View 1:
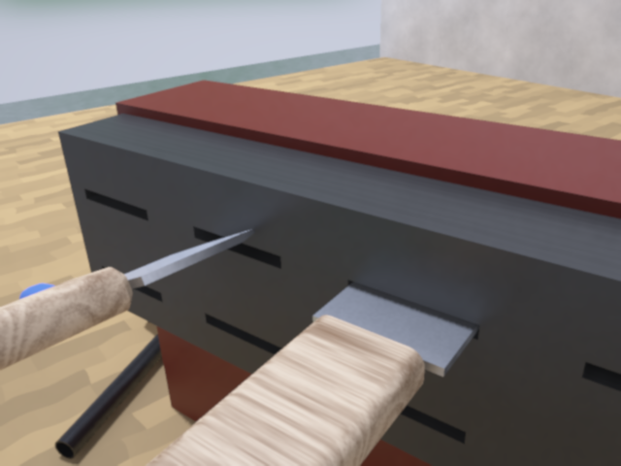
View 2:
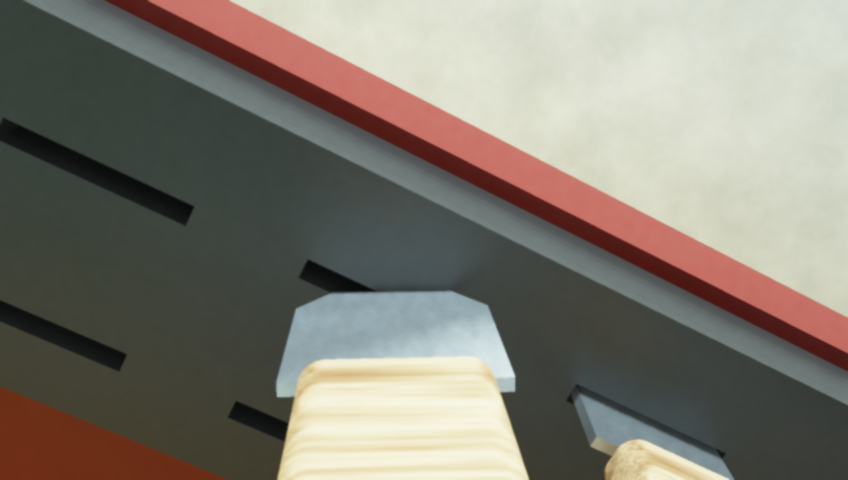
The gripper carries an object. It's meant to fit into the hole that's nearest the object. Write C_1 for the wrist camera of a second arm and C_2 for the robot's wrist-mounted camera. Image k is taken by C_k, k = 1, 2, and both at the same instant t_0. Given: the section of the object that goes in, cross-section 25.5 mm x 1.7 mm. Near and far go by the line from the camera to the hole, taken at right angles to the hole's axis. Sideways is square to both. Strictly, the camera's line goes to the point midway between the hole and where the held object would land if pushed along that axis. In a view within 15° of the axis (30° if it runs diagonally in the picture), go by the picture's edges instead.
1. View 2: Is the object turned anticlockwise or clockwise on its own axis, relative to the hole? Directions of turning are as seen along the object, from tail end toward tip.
Anticlockwise

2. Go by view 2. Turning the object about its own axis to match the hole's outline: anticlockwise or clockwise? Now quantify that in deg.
27.3 degrees clockwise

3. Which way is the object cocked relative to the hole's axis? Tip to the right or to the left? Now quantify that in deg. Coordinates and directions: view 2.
1.3 degrees left

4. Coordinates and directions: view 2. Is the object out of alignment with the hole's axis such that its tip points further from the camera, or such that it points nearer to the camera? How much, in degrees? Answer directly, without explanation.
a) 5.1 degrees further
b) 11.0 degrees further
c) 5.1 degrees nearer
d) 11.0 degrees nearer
a

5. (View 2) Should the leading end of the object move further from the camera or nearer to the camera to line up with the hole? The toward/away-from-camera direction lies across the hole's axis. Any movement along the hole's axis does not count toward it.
Further

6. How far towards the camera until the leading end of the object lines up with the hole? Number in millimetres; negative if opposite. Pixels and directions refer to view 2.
-2.3
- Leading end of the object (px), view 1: (230, 237)
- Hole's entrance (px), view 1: (235, 246)
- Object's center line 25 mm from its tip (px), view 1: (138, 277)
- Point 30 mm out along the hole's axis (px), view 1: (126, 309)
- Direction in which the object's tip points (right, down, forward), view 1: [0.60, -0.29, 0.75]
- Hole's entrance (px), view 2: (388, 308)
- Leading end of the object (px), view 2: (391, 294)
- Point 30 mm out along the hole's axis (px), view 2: (386, 417)
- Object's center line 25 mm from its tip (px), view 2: (395, 361)
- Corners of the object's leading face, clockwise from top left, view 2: (332, 292), (450, 290), (449, 296), (332, 298)
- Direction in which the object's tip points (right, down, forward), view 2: [-0.05, -0.25, 0.97]
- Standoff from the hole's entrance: 0.5 mm
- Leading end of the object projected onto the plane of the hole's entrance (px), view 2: (391, 293)
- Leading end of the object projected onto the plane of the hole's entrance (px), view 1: (231, 237)

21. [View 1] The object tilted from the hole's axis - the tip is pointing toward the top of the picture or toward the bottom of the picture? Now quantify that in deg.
4.8 degrees down

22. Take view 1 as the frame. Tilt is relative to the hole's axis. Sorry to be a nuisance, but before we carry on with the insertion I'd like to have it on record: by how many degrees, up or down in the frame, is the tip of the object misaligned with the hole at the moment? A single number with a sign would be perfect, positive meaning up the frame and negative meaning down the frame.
-4.8°
